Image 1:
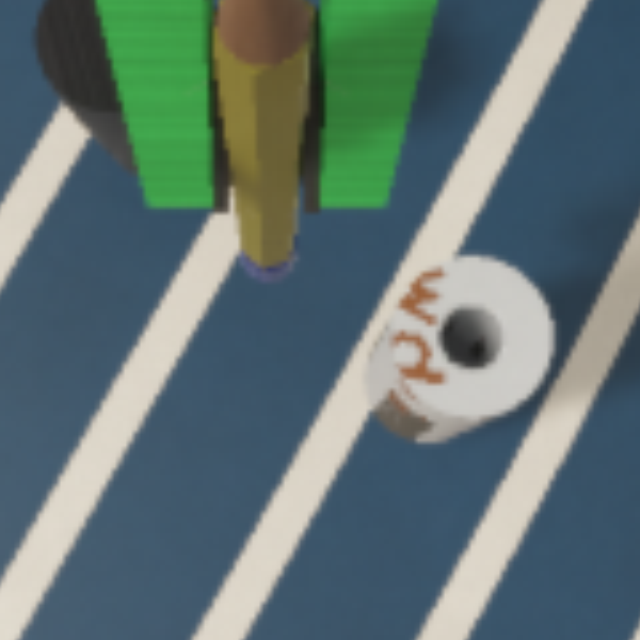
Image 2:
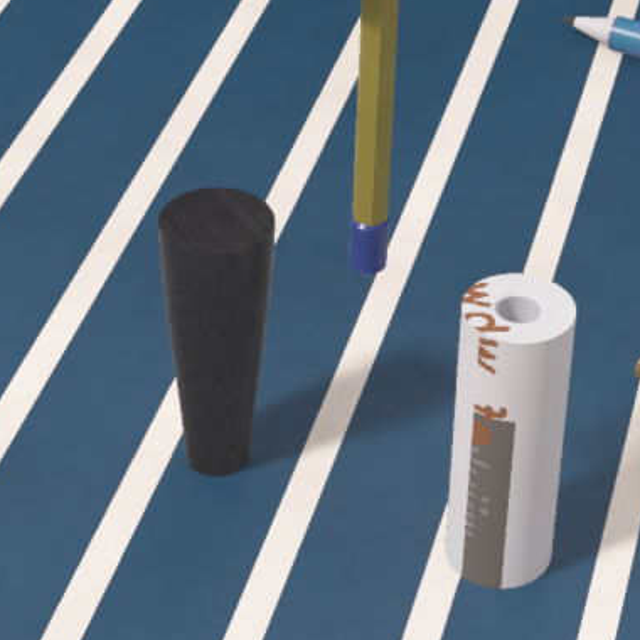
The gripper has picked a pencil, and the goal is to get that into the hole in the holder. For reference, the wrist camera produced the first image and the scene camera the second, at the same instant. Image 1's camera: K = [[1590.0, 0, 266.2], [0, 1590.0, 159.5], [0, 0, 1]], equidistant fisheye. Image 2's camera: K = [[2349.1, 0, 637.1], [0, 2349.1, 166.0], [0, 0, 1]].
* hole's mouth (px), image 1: (472, 336)
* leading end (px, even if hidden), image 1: (268, 256)
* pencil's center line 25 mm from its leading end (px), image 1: (267, 226)
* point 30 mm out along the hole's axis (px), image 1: (503, 307)
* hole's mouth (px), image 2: (519, 307)
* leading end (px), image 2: (367, 266)
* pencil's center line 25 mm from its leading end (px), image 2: (372, 163)
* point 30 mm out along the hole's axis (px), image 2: (529, 184)
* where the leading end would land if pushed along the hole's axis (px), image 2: (366, 297)
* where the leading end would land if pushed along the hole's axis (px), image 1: (268, 265)
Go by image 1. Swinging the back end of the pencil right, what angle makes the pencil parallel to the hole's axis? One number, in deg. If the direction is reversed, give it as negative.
0
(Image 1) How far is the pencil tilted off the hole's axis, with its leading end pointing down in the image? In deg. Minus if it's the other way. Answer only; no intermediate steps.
-1
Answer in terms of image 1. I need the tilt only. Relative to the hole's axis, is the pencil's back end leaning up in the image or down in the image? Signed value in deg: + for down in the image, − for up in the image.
1
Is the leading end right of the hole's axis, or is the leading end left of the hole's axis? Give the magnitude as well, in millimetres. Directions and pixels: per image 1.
29 mm left
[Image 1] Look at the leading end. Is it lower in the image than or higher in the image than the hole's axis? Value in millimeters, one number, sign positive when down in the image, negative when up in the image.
-10
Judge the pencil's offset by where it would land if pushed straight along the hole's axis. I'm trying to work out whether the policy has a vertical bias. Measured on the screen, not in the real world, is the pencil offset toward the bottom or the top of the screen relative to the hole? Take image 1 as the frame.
Top
